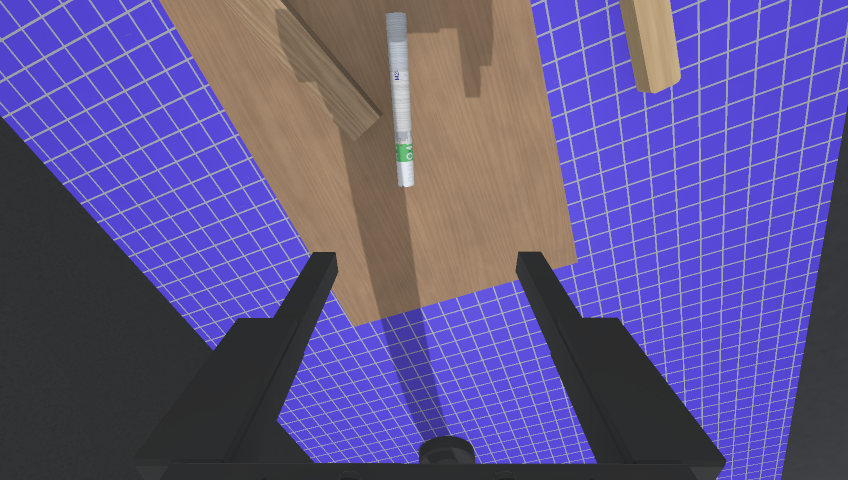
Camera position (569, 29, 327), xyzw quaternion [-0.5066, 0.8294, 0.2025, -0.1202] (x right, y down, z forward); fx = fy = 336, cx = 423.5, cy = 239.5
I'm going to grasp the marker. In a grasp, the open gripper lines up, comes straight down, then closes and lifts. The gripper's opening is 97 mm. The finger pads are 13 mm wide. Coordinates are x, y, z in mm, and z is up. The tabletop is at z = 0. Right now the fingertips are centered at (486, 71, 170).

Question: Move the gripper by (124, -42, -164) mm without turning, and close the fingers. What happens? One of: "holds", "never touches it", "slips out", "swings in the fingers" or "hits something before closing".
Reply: holds

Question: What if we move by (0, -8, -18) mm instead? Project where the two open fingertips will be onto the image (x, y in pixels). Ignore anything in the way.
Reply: (356, 239) and (522, 239)

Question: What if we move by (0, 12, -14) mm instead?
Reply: (326, 256) and (491, 256)
